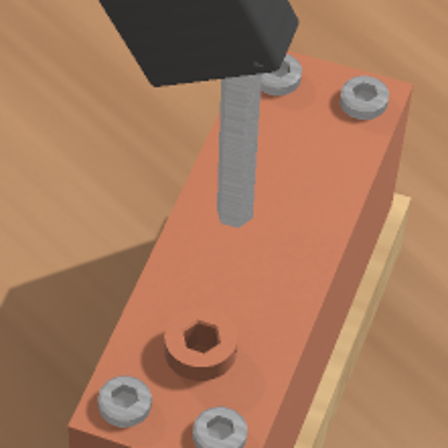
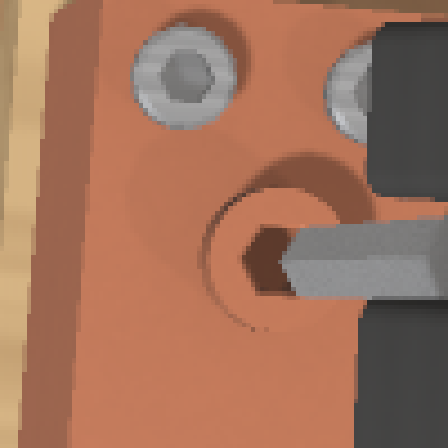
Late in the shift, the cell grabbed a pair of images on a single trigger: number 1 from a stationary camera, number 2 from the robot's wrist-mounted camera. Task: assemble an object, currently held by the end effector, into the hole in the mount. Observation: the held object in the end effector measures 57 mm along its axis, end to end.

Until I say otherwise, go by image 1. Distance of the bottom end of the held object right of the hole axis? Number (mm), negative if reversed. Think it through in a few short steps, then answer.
Tip at [234, 214], hole at [200, 336]
Gap along the axis ≈ 26.4 mm
Pushed straight in, it lands at [226, 344]
Its miss has a component of 26.1 px right
Scale that way ≈ 7.95 px/mm
Offset = 26.1 / 7.95 = 3.3 mm
Final answer: 3.3
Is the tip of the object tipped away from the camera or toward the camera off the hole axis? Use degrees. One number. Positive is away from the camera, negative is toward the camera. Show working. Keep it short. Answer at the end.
Tip at [234, 214]
20 mm back along its center line: [240, 98]
If it were straight, that would be at [242, 95]
The difference has a component of 3.0 px toward the camera
At about 7.22 px/mm, that's 3.0 / 7.22 = 0.4 mm
Its back end leans asin(0.4 / 20) = 1° that way, so its tip points away from the camera
Final answer: 1
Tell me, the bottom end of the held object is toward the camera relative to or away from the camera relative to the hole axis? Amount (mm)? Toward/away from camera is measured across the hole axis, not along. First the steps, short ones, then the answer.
Tip at [234, 214], hole at [200, 336]
Gap along the axis ≈ 26.4 mm
Pushed straight in, it lands at [226, 344]
Its miss has a component of 6.5 px toward the camera
Scale that way ≈ 6.54 px/mm
Offset = 6.5 / 6.54 = 1.0 mm
Final answer: Toward, 1.0 mm
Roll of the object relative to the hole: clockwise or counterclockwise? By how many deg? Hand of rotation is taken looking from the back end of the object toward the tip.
Counterclockwise, 2°
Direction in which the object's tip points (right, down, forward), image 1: [0.06, 0.52, 0.85]
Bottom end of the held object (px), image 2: [317, 263]
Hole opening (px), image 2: [280, 259]
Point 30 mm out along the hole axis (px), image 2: [394, 268]
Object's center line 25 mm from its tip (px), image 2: [437, 260]
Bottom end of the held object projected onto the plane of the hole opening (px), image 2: [227, 256]
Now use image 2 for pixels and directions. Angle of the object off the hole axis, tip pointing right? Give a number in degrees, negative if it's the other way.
0
